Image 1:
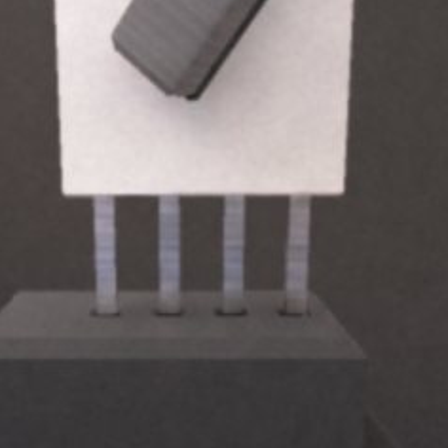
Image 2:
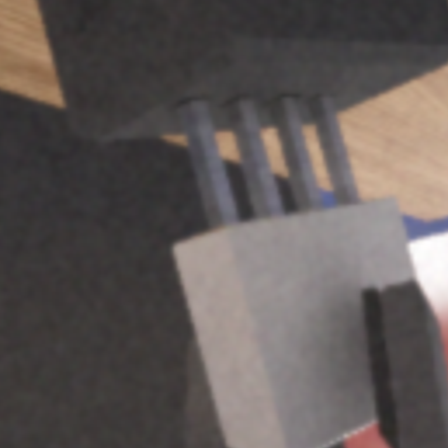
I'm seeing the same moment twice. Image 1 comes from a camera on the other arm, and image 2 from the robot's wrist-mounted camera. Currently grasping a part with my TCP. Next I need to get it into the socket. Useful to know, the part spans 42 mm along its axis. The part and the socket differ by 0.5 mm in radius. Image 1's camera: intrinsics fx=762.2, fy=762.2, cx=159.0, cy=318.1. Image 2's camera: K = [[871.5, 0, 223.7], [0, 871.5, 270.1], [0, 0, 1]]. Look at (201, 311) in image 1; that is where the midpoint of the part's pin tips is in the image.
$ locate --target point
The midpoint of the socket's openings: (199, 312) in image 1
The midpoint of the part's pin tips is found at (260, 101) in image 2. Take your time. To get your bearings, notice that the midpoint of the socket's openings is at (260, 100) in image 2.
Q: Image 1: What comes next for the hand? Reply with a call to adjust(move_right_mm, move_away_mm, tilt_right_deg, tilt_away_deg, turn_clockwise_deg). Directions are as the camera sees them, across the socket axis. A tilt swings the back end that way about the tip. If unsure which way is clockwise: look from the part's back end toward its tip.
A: adjust(-0.2, 0.2, 0, 0, 0)

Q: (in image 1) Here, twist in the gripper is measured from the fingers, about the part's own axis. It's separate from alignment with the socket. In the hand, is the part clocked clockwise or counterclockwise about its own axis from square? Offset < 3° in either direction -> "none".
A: counterclockwise
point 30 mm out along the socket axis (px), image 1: (200, 67)
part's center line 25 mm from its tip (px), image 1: (201, 109)
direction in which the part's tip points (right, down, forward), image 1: [0.01, 0.97, 0.24]
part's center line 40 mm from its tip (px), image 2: (346, 411)
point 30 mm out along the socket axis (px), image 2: (323, 331)
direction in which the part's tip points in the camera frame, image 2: [-0.26, -0.96, 0.04]
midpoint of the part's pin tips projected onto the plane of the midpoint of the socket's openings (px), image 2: (260, 100)
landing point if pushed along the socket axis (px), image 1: (201, 312)
